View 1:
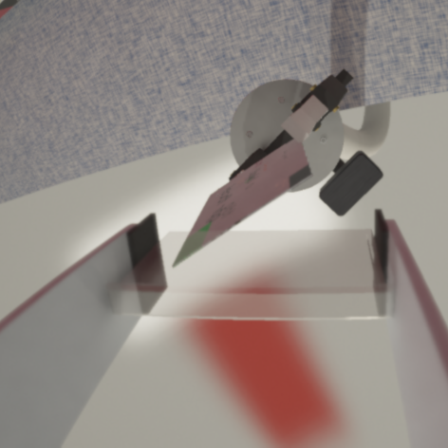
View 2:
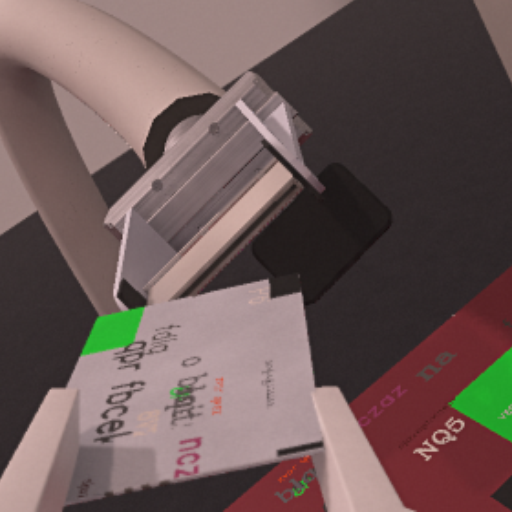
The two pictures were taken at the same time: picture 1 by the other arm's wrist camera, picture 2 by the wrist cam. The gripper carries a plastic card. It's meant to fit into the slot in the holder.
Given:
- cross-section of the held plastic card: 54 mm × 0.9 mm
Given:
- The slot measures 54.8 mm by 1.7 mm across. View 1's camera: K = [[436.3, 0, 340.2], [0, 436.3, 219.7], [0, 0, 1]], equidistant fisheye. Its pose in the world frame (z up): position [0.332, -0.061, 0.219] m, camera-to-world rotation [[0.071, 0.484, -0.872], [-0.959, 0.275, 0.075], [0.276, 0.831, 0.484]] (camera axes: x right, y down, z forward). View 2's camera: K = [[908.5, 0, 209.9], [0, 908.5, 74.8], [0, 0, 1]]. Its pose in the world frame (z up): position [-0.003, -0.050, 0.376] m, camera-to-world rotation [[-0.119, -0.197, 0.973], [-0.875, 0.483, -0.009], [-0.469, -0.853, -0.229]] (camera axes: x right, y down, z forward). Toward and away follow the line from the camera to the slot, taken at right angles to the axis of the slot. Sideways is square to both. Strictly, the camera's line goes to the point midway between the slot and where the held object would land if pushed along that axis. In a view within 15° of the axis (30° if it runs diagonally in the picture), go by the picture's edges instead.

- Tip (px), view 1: (238, 223)
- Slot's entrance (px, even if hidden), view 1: (267, 237)
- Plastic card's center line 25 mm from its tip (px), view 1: (244, 200)
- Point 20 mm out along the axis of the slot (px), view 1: (276, 214)
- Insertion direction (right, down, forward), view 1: [0.02, 0.32, -0.95]
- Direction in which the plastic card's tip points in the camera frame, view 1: [0.13, 0.32, -0.94]
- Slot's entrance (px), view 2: (224, 256)
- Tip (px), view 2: (197, 296)
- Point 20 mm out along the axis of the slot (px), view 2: (227, 274)
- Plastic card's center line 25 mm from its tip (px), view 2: (191, 335)
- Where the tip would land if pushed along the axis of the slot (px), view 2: (197, 284)
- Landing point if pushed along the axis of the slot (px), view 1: (230, 236)
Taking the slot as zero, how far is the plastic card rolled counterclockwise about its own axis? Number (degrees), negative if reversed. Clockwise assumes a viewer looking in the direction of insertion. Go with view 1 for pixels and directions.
-31
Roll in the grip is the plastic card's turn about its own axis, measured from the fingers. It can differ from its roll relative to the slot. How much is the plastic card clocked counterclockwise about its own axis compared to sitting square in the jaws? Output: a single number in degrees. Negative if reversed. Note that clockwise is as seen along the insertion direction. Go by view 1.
14
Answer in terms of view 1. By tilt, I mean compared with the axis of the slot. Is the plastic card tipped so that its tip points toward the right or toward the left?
Its tip points toward the right.
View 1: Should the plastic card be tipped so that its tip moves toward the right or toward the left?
Its tip should move toward the left.
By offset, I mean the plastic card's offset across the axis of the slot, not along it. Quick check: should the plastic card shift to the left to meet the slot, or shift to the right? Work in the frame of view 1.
It should shift to the right.
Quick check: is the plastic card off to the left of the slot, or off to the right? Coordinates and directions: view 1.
It's off to the left.
